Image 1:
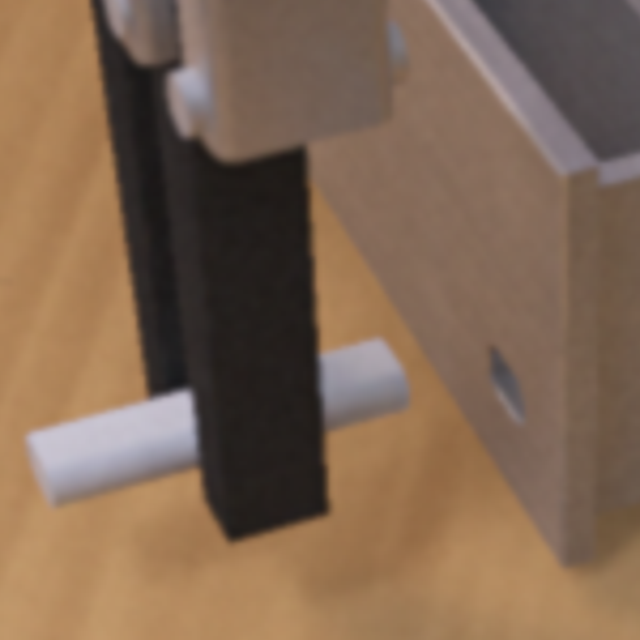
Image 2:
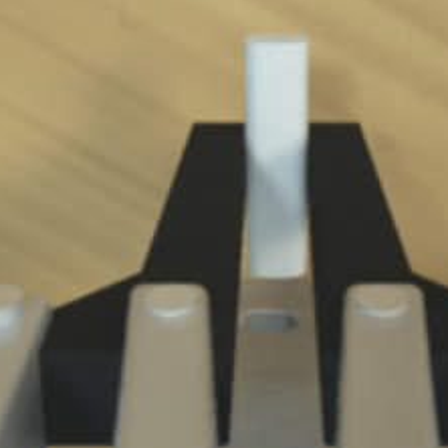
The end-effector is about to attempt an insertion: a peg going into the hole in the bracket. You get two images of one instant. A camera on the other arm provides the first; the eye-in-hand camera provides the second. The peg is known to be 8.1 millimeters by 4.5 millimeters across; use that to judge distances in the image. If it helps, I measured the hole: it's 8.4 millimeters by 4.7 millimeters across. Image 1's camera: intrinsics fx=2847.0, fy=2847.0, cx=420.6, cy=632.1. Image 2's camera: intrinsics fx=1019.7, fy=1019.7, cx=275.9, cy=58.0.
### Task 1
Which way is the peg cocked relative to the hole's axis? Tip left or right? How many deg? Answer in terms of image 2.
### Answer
1° right
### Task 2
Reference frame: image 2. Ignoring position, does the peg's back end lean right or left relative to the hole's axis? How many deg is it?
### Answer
1° left
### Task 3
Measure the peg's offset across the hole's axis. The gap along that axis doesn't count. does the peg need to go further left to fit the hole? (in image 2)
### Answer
yes
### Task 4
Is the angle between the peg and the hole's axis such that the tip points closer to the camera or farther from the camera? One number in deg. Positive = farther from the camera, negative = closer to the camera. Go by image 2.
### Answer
0
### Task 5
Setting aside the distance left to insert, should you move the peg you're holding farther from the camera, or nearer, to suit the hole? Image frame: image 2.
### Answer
Farther
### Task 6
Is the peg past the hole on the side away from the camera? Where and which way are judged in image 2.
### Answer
No
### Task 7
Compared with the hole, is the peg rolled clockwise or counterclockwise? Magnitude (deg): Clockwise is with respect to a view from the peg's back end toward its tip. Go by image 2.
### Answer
2° counterclockwise
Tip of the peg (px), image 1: (393, 374)
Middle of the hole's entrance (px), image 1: (505, 384)
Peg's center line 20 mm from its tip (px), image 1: (179, 433)
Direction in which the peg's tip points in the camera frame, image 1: [0.93, -0.28, 0.26]
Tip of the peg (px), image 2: (276, 268)
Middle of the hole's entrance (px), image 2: (269, 320)
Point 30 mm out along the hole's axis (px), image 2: (273, 124)
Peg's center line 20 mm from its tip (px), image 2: (276, 131)
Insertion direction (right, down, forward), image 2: [-0.02, 0.95, 0.30]
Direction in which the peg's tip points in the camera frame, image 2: [0.00, 0.95, 0.30]
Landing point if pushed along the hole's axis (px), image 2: (275, 335)
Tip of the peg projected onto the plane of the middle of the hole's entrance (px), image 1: (501, 345)
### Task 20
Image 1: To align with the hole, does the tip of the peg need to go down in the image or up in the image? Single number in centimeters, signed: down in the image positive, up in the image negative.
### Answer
+0.35
